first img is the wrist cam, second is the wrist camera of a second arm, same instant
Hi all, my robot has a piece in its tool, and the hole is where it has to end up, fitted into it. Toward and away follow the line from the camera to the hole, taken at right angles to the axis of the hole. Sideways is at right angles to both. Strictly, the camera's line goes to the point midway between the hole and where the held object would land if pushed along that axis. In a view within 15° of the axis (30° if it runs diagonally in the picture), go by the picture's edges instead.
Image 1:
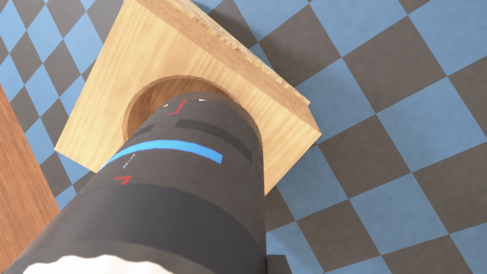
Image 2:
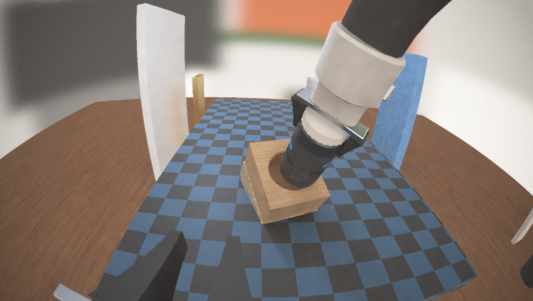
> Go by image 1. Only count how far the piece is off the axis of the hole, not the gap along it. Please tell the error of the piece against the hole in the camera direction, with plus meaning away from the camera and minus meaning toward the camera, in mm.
-6 mm
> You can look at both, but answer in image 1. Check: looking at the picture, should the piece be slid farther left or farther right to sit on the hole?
Farther left
